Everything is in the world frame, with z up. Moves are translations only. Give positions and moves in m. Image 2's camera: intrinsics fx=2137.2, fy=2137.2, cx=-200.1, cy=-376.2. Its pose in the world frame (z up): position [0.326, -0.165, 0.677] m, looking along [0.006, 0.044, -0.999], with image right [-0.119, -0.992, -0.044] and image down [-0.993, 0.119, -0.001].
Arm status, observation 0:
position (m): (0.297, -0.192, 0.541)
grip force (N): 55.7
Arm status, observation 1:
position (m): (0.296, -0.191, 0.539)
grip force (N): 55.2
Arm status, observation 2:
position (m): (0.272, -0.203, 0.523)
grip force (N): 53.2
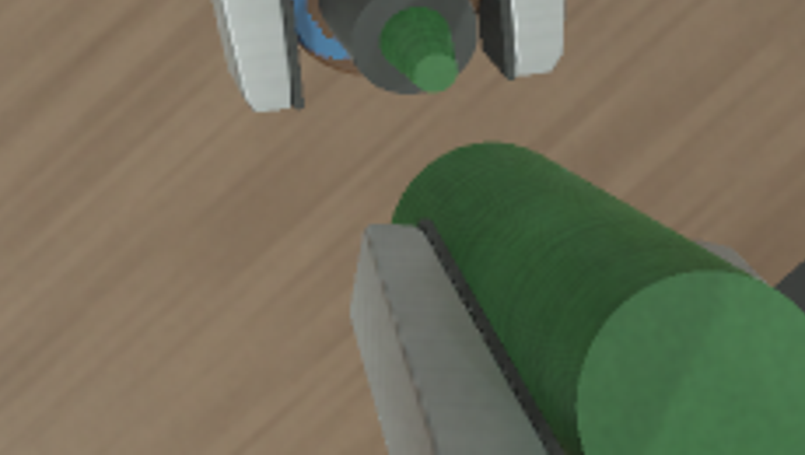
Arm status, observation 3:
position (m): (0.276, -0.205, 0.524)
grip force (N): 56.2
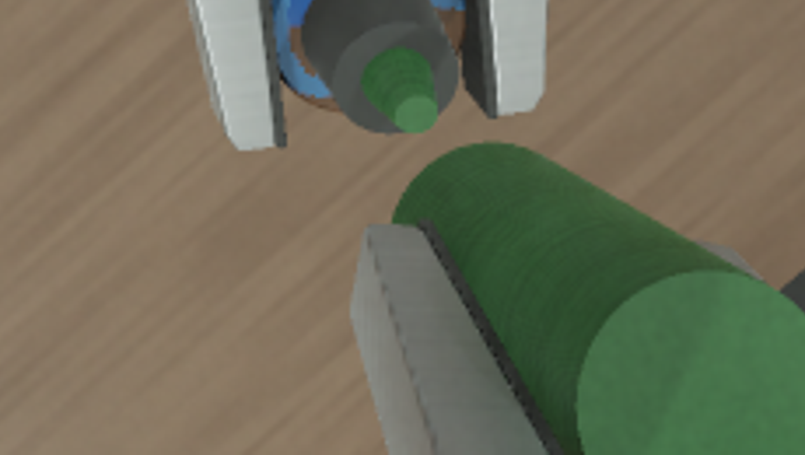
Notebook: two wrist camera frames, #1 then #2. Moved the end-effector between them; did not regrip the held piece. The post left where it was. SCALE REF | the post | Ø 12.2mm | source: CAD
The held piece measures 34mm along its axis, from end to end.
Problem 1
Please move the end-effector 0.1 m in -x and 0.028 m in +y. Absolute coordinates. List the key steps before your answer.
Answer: Now at (0.276, -0.205, 0.524)
Move by (-0.100, 0.028, 0.000)
x: 0.276 - 0.100 = 0.176
y: -0.205 + 0.028 = -0.177
z: 0.524 + 0.000 = 0.524
Answer: (0.176, -0.177, 0.524)
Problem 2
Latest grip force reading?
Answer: 56.2 N
